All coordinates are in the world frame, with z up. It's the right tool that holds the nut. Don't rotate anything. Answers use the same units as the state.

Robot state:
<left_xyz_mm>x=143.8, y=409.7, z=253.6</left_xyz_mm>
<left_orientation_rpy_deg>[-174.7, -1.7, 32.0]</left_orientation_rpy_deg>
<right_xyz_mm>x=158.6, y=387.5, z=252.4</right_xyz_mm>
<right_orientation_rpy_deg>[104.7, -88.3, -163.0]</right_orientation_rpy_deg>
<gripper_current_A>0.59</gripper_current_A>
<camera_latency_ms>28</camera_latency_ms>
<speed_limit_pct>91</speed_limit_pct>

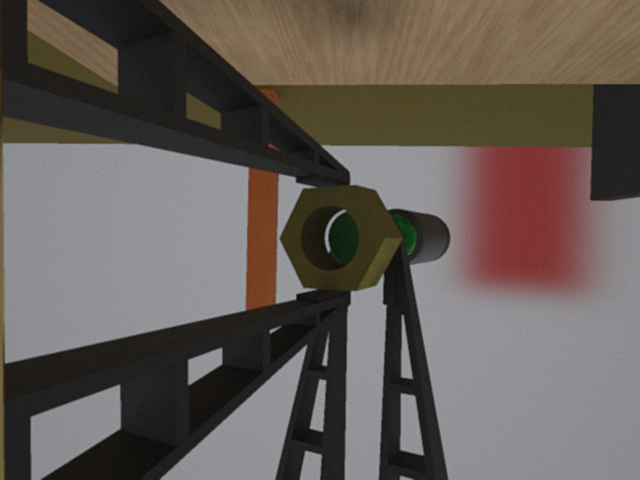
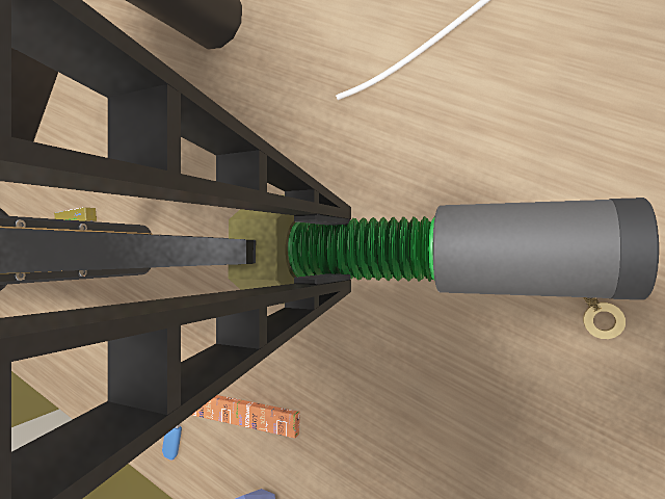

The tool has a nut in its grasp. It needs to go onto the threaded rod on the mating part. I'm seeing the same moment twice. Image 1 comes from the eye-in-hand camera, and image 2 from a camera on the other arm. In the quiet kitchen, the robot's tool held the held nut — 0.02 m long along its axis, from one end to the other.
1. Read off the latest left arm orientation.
[-174.7, -1.7, 32.0]
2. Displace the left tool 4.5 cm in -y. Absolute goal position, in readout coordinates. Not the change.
x=143.8, y=364.7, z=253.6
